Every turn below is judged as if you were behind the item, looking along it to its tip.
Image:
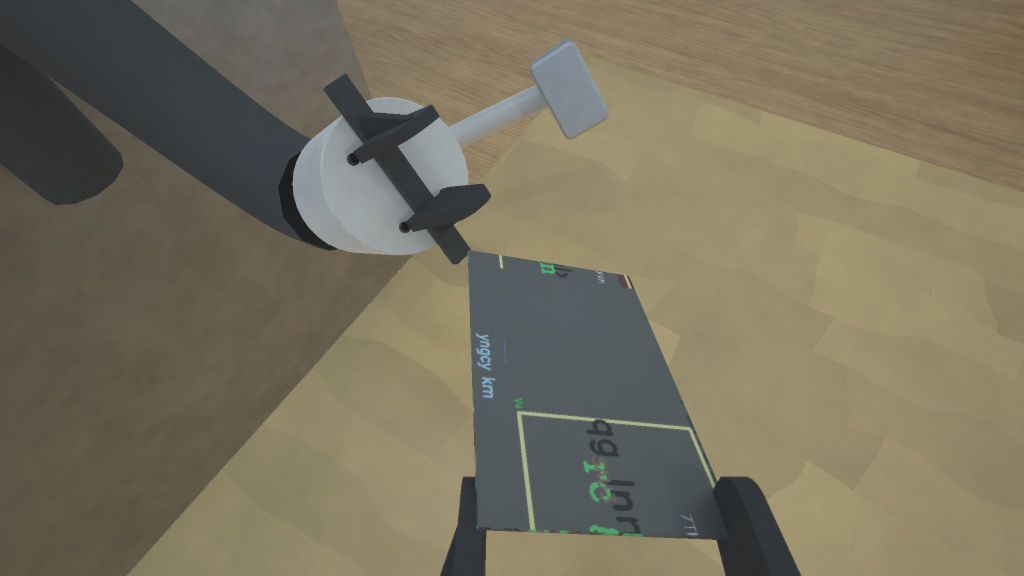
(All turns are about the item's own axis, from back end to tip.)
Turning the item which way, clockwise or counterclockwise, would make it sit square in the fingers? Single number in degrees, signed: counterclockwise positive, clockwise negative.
14
